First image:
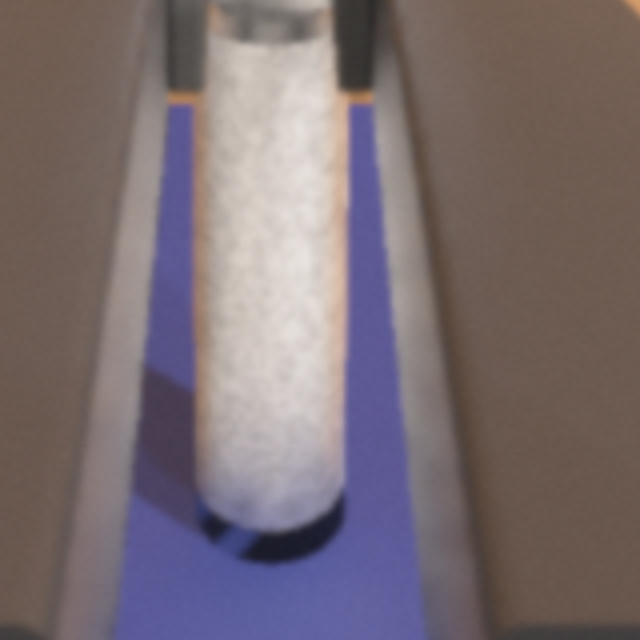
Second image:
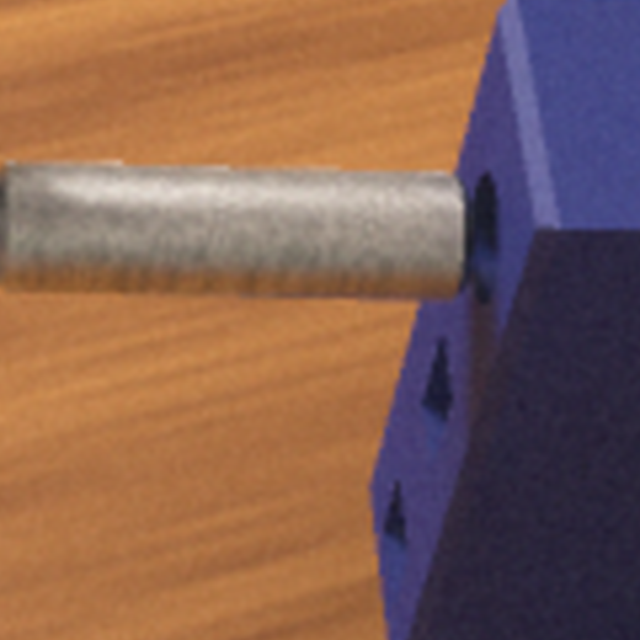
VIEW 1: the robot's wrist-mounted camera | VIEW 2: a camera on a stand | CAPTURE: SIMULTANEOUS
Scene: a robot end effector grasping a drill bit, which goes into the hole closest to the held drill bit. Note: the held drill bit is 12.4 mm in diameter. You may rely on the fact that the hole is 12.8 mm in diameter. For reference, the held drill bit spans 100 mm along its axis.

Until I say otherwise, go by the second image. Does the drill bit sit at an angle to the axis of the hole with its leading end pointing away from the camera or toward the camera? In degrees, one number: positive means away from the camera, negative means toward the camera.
0
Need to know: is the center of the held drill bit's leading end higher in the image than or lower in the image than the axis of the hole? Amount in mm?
0.0 mm
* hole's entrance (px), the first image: [270, 505]
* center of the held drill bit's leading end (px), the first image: [269, 485]
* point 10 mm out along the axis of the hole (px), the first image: [270, 402]
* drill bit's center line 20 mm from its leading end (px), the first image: [270, 274]
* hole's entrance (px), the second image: [484, 238]
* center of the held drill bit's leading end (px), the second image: [463, 237]
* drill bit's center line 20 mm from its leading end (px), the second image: [254, 232]
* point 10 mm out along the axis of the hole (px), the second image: [380, 236]
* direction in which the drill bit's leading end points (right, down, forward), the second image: [1.00, 0.03, 0.04]
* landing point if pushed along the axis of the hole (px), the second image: [485, 237]
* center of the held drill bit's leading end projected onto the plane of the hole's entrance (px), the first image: [269, 507]
